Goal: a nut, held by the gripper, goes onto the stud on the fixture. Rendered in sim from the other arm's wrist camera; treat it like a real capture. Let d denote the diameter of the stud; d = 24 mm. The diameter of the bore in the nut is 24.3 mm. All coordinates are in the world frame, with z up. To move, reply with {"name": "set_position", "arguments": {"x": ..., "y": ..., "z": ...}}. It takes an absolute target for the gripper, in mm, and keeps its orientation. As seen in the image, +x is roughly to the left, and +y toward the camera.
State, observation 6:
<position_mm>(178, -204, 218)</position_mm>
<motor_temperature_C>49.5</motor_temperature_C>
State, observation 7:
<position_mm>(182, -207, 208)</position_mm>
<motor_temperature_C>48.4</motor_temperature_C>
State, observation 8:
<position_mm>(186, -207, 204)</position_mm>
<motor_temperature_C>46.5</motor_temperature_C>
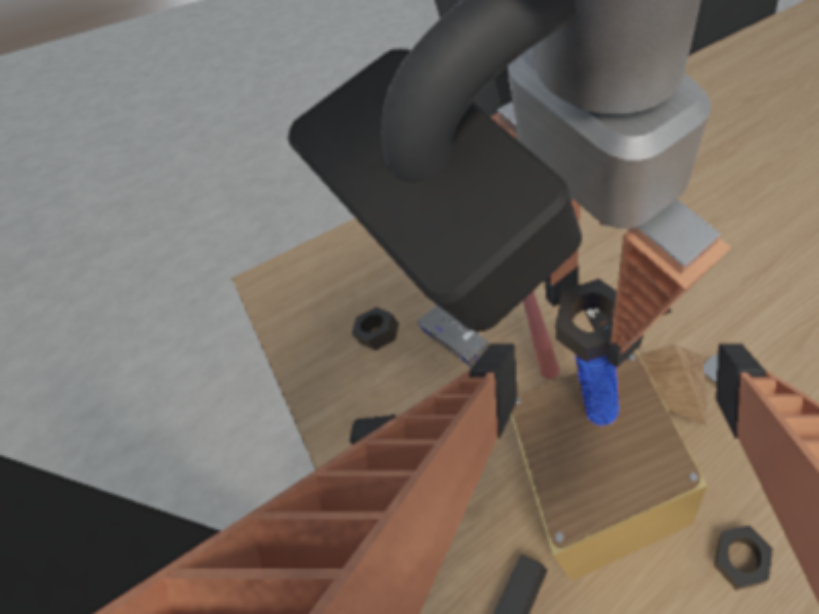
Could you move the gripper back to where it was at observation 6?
{"name": "set_position", "arguments": {"x": 178, "y": -204, "z": 218}}
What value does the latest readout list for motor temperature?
46.5 C
